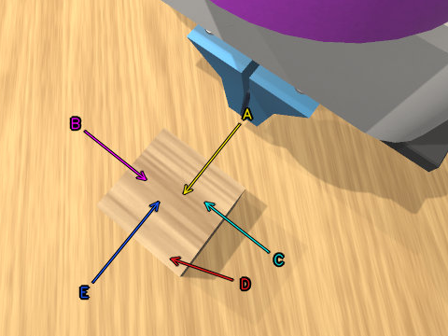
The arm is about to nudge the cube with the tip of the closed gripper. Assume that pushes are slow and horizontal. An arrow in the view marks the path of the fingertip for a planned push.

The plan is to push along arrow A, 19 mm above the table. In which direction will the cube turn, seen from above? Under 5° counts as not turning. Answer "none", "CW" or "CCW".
none

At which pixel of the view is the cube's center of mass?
(173, 206)
